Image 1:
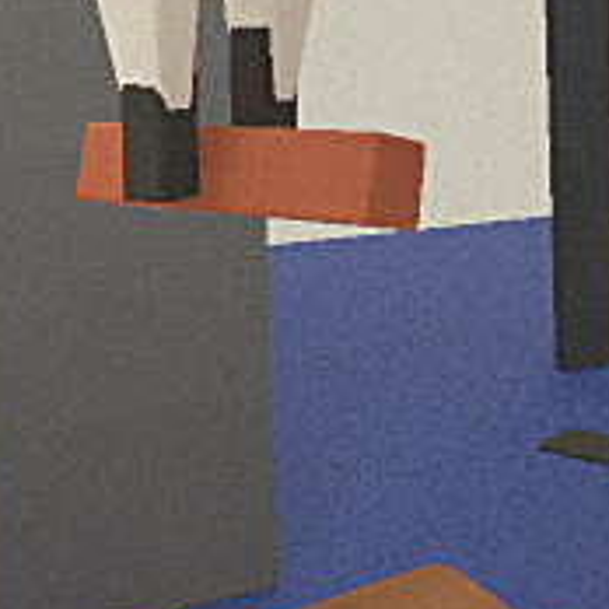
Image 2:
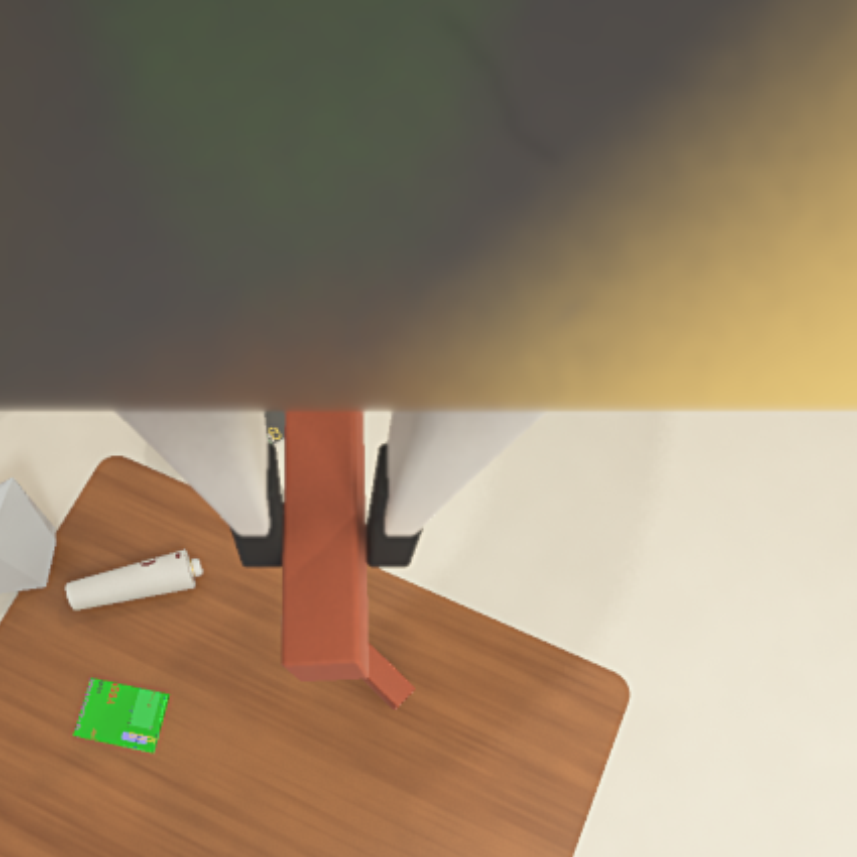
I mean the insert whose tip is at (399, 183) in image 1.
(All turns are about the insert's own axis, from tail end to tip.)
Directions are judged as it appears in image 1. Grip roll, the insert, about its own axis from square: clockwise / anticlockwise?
Clockwise

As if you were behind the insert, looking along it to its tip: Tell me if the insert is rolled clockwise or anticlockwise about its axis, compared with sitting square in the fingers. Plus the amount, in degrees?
12.4° anticlockwise
